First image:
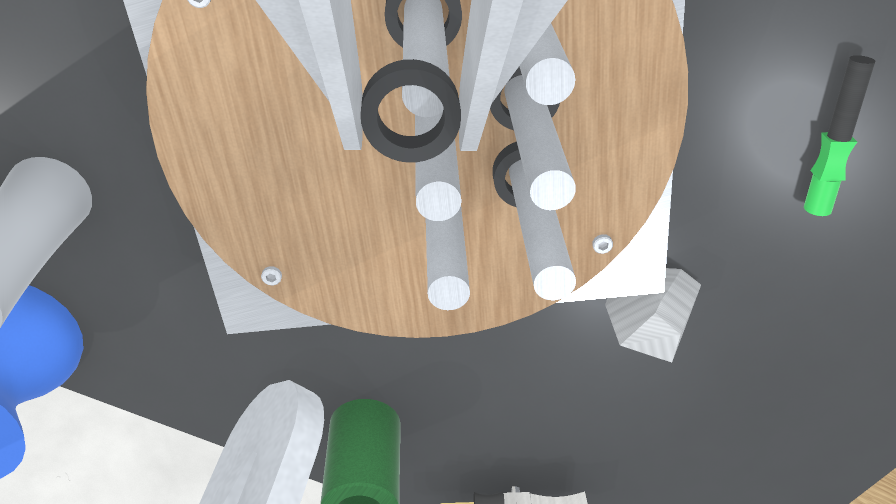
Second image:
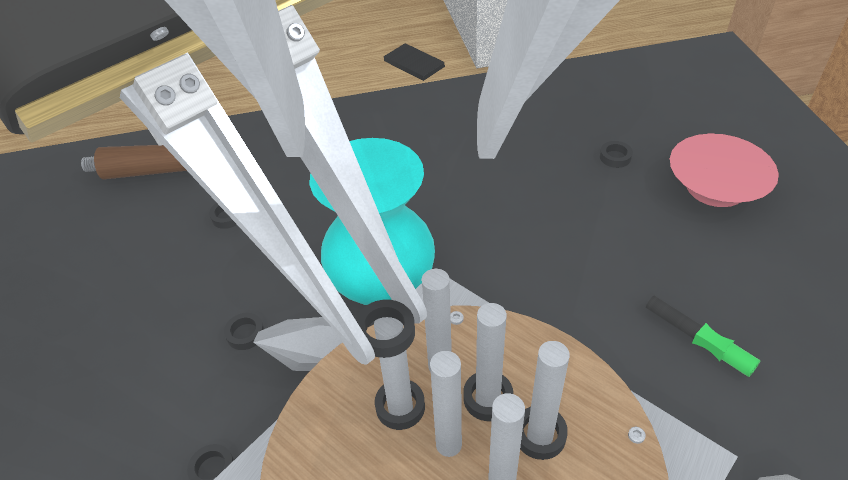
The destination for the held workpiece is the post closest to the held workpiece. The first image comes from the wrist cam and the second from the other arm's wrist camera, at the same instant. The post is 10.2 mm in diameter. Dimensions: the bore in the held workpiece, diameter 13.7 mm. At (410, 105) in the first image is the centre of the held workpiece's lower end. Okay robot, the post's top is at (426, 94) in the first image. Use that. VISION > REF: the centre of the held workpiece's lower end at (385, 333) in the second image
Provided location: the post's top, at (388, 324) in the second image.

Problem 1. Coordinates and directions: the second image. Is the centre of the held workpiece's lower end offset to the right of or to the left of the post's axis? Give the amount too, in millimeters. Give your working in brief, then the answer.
Leading end at (385, 333), post at (388, 324)
Gap along the axis ≈ 0.3 mm
Pushed straight on, it lands at (385, 333)
Its miss has a component of 3.9 px to the left
Scale that way ≈ 2.89 px/mm
Offset = 3.9 / 2.89 = 1.3 mm
Answer: Left, 1.3 mm

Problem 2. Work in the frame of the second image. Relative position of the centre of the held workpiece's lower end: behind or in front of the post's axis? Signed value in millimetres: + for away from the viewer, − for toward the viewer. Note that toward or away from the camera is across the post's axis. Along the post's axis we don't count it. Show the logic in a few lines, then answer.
The second image: leading end at (385, 333), post at (388, 324)
The first image: leading end at (410, 105), post at (426, 94)
Let g be the gap along the axis, d the offset away from the second image's camera, and s the offset to the right in the second image
s ≈ -1.4 mm
In the second image it looks -2.9 mm out along the axis: 0.59 g + 0.81 d = -2.9
In the first image it looks 2.2 mm out along the axis: 0.38 g - 0.74 d + 0.55 s = 2.2
Solving: g = 0.3 mm, d = -3.8 mm
Answer: -3.8
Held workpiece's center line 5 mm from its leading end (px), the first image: (411, 115)
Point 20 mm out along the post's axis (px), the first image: (428, 136)
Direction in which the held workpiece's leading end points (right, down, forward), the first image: [-0.05, -0.55, 0.84]
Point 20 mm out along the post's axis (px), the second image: (383, 288)
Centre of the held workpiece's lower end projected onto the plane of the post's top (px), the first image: (410, 105)
